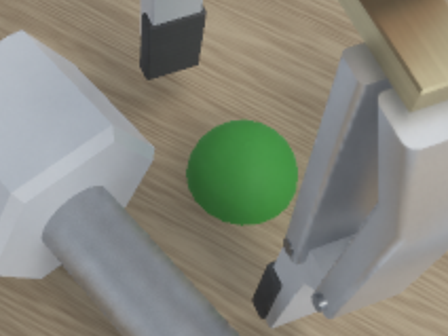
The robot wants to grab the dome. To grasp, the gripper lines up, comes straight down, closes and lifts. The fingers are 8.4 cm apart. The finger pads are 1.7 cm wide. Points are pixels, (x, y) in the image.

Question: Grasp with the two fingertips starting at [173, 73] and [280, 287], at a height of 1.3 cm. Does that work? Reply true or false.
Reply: false
